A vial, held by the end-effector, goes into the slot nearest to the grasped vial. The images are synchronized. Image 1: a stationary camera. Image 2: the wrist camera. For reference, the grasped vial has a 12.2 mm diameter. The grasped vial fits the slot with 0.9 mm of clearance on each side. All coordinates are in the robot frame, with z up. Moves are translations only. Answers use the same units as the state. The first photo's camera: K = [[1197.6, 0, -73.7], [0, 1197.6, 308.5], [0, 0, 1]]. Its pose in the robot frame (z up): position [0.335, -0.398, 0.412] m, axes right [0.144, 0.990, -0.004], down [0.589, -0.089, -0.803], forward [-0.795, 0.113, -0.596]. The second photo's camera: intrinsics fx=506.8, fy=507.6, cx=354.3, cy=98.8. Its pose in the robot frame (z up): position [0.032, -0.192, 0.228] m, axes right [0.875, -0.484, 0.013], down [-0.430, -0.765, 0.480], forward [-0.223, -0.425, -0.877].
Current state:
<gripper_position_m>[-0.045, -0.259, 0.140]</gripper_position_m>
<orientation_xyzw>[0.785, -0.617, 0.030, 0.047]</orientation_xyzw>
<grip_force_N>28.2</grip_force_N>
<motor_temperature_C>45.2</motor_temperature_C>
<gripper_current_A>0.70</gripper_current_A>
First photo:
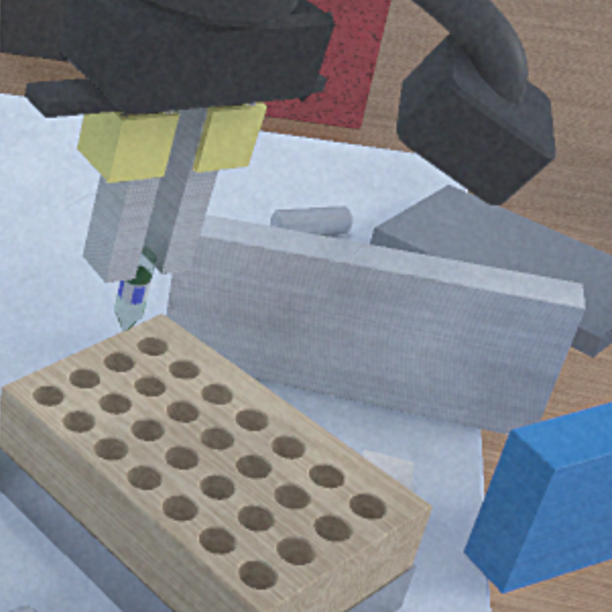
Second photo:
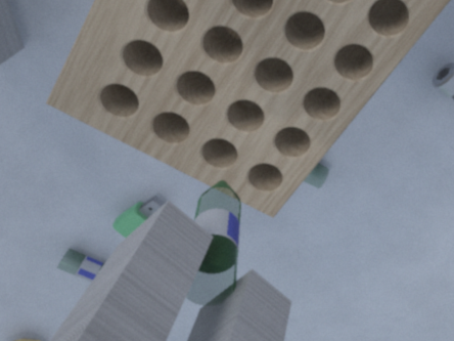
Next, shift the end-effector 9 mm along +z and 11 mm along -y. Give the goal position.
[-0.045, -0.270, 0.149]
